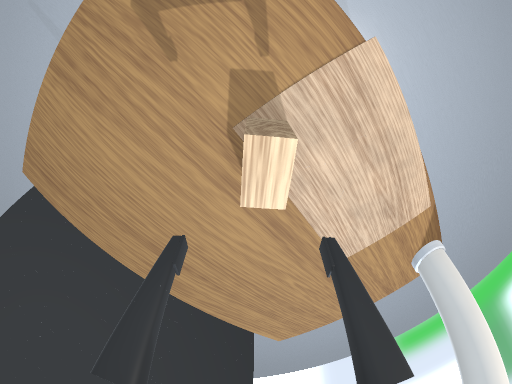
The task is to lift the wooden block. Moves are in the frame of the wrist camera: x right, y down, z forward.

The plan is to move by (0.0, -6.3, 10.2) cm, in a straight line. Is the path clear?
Yes.
